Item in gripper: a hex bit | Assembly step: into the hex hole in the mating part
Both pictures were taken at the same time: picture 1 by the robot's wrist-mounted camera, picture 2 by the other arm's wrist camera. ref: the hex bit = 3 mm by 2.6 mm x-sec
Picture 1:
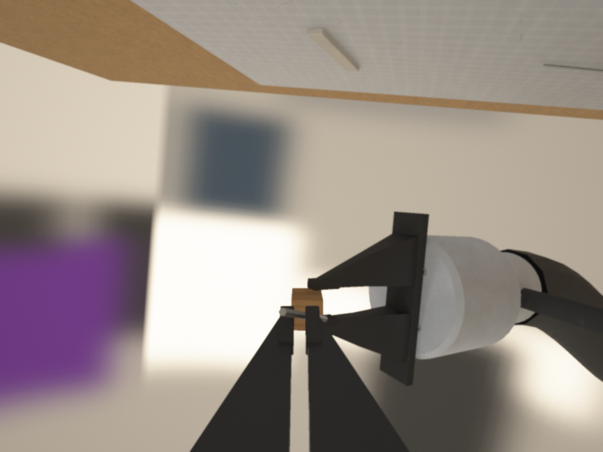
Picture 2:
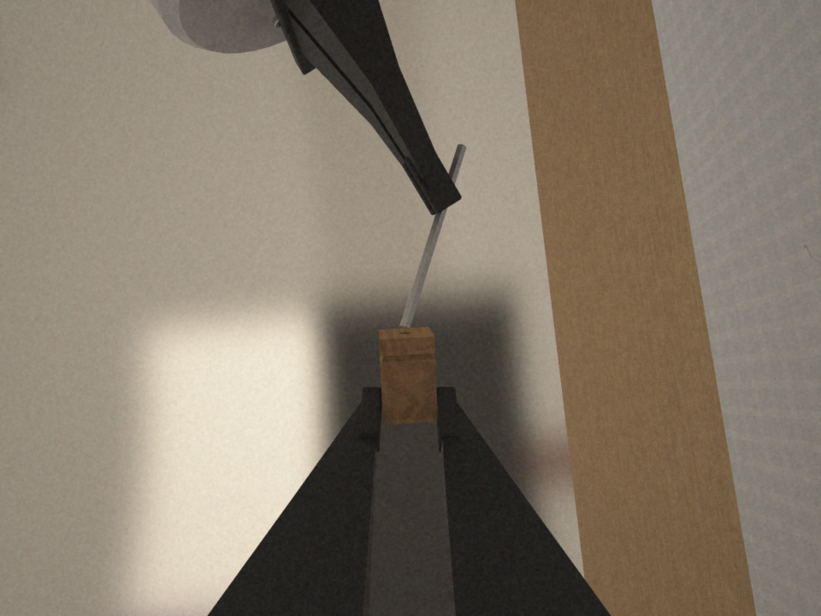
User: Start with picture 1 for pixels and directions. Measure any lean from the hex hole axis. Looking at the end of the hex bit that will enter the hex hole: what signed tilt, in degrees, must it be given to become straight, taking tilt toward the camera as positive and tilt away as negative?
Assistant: 24°
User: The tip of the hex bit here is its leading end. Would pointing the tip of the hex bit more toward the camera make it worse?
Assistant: No
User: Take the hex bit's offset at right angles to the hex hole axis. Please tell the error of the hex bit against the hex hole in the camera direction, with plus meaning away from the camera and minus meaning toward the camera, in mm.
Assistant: +2 mm
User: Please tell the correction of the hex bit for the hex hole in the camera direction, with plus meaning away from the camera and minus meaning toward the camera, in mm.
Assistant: -2 mm
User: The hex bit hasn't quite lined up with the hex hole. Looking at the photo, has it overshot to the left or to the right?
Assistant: It has overshot to the right.
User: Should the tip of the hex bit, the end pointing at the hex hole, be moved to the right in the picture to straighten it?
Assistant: No
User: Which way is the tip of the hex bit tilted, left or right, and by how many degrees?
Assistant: Right, 15 degrees
